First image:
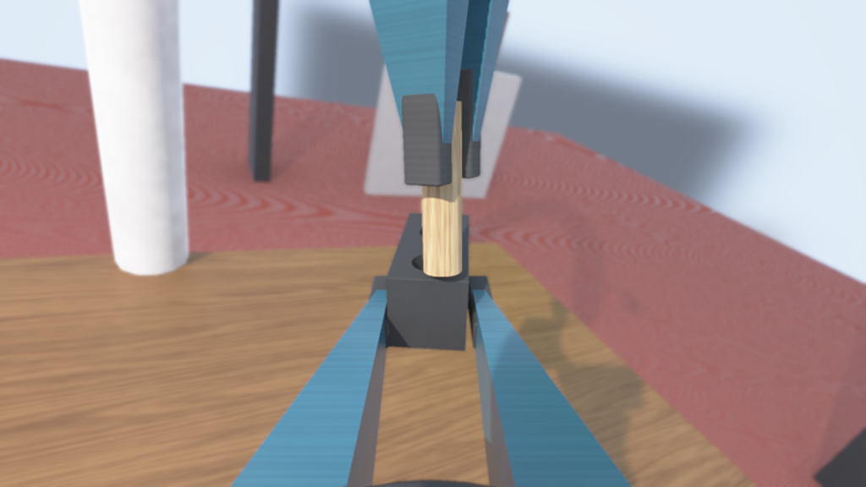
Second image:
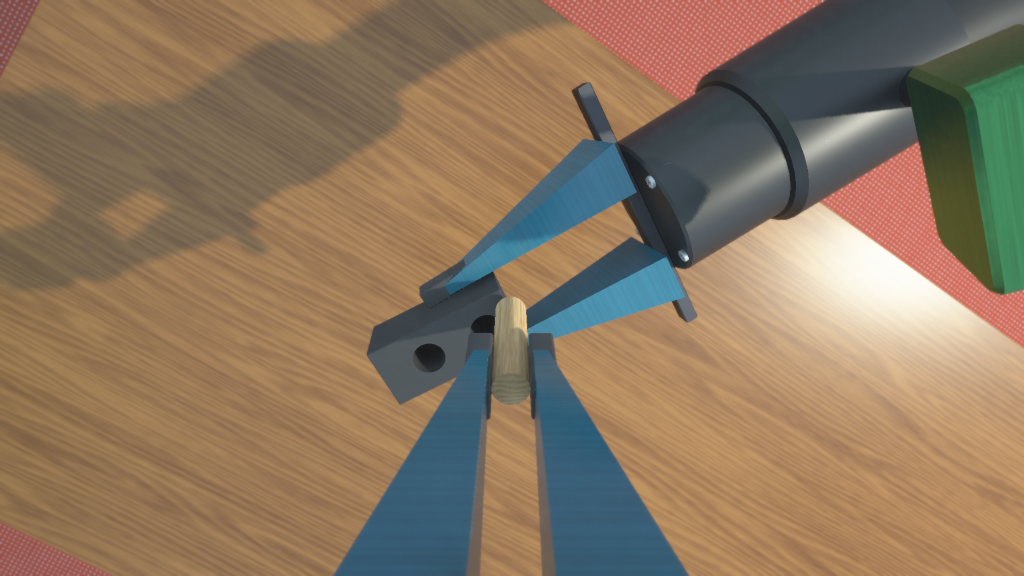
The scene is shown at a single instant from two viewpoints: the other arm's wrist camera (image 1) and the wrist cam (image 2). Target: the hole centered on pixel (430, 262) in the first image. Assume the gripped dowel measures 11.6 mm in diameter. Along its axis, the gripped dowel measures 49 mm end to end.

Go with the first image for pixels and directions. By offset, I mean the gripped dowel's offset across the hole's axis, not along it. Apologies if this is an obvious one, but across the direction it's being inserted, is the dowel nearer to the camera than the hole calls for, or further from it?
nearer
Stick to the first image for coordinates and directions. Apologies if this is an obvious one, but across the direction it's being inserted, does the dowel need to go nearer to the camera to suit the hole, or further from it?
further
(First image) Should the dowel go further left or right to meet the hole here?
left
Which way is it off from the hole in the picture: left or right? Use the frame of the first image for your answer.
Right
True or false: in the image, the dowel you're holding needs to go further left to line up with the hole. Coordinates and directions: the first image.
True
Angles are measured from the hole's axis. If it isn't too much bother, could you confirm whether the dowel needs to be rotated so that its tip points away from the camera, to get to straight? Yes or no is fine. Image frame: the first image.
Yes
